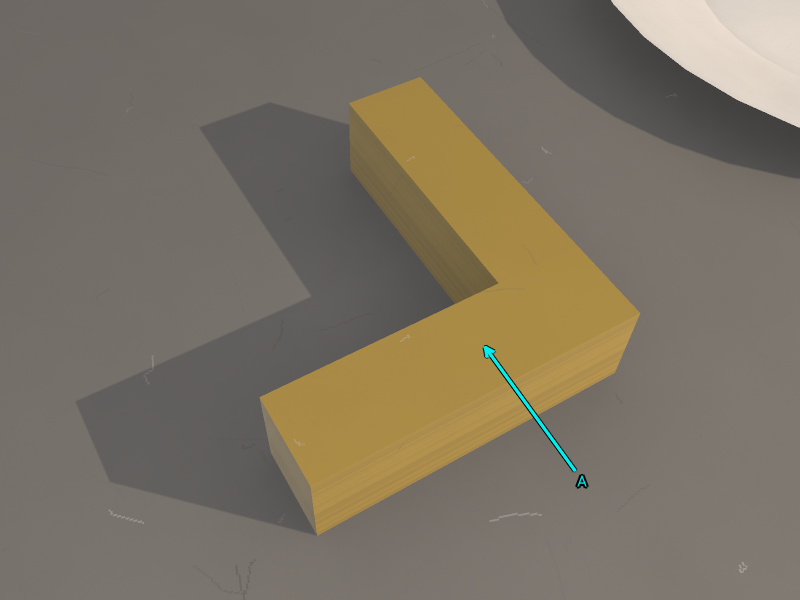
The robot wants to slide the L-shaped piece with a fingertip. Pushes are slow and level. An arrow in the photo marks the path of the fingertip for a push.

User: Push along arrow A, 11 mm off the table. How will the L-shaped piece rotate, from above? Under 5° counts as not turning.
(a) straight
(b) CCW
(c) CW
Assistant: a

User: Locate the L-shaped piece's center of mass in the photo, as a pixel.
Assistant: [452, 293]
